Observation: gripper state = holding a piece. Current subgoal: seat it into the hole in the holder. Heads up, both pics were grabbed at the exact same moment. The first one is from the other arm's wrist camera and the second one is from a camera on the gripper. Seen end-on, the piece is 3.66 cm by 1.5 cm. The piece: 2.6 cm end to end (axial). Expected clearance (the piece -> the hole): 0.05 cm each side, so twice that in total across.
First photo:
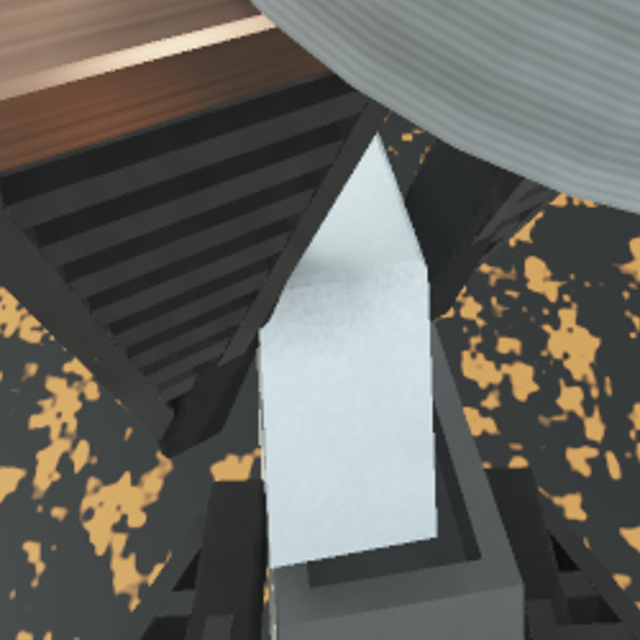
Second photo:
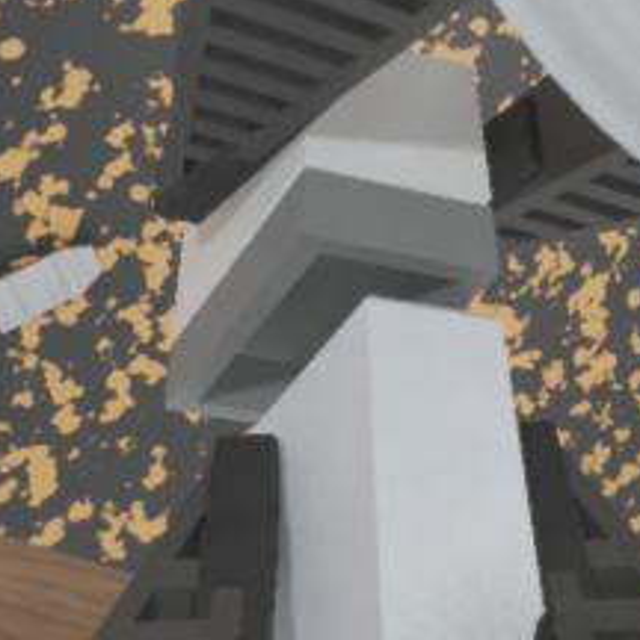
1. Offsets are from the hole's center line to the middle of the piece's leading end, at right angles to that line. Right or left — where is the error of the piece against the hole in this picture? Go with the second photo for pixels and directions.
Right
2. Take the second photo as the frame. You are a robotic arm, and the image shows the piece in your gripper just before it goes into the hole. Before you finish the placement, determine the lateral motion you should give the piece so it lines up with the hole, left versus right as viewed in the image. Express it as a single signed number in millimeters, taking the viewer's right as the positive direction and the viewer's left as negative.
-4.4 mm
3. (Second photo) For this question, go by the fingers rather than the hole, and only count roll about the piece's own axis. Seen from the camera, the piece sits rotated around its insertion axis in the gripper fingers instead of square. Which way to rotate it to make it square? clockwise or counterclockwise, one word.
counterclockwise
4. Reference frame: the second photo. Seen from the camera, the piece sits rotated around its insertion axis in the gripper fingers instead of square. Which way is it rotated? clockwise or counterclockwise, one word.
clockwise
